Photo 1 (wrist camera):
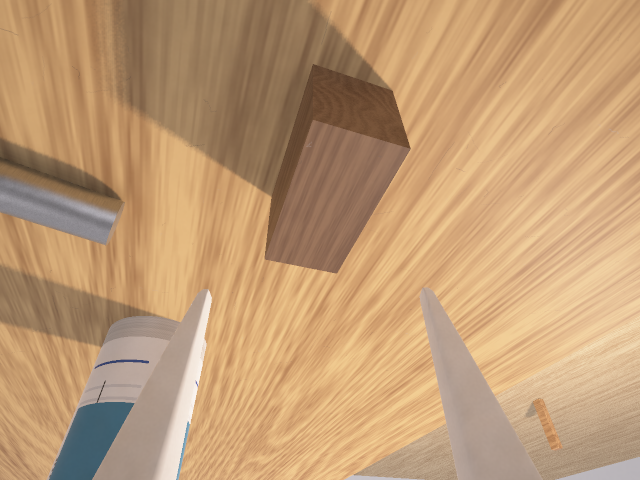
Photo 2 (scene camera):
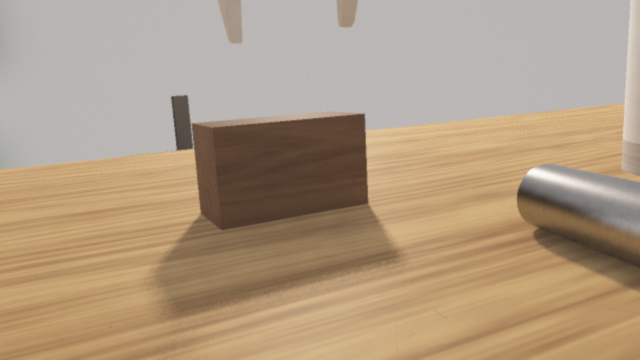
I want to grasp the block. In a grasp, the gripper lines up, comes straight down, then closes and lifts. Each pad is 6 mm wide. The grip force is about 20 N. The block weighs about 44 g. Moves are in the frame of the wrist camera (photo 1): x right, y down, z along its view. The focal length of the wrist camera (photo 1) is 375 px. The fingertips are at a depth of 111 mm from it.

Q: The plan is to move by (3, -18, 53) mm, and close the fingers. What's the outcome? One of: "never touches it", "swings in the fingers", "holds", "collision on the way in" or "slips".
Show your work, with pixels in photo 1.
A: Open fingertips: (253, 235) and (395, 234)
Their height above the table: 21 mm
Way in: clear.
The fingers overlap it by 17 mm from their tips.
They meet a corner or a slope.
That's too steep for friction to hold.
Answer: slips

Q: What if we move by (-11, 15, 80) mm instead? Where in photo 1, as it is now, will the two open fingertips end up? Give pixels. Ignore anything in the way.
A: (235, 301) and (357, 300)

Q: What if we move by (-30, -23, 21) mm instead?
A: (142, 218) and (320, 217)
